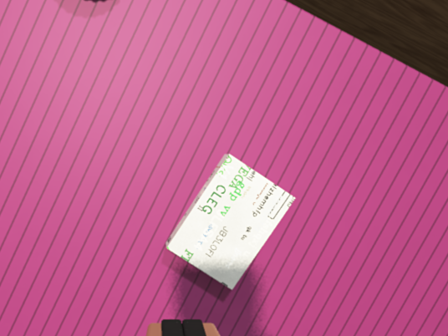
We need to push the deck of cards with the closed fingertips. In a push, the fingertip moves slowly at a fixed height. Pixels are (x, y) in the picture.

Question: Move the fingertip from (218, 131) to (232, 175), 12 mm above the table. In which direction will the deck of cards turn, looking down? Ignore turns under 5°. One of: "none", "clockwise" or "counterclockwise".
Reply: clockwise
